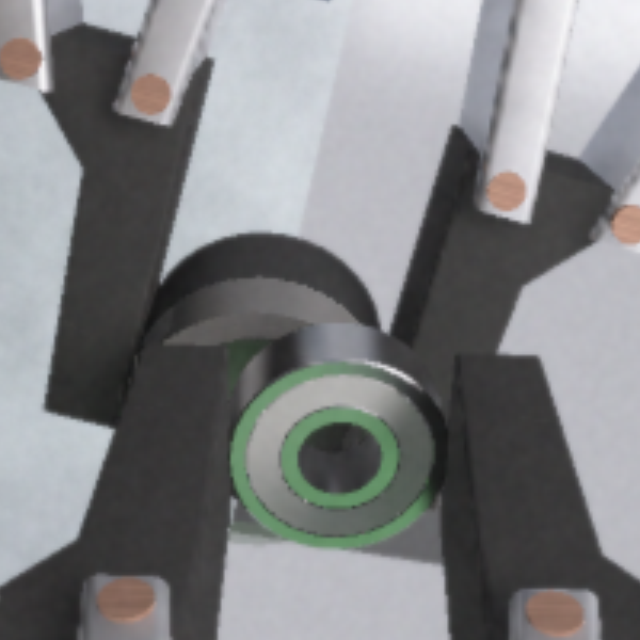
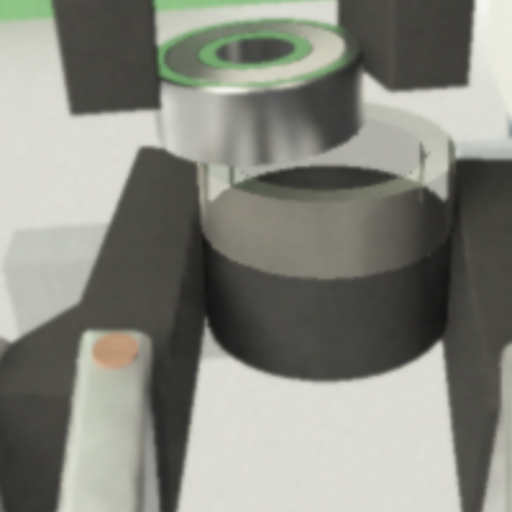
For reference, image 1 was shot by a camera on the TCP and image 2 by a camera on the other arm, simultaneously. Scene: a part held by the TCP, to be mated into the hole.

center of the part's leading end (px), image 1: (334, 417)
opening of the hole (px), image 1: (256, 433)
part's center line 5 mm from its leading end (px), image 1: (337, 441)
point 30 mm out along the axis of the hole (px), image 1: (244, 588)
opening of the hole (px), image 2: (326, 146)
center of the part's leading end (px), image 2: (261, 122)
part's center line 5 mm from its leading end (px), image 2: (258, 80)
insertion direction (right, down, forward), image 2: [0.00, 0.91, 0.42]
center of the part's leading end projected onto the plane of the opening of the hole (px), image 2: (263, 173)
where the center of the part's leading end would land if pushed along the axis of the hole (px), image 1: (333, 390)
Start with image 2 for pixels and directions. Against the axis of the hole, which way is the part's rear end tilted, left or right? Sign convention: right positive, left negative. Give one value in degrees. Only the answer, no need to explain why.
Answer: -3
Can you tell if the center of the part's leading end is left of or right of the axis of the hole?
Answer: left
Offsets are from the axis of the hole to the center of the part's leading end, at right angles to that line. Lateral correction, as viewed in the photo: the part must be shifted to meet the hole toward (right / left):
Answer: Right
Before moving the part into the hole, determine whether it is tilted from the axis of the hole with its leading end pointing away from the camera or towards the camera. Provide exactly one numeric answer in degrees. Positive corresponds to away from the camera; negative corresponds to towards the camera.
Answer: 1
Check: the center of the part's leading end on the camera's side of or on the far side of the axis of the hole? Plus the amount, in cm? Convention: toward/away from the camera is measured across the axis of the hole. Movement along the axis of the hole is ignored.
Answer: 0.78 cm to the camera's side
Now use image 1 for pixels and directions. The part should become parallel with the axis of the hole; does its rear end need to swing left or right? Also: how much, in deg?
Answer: 3° left
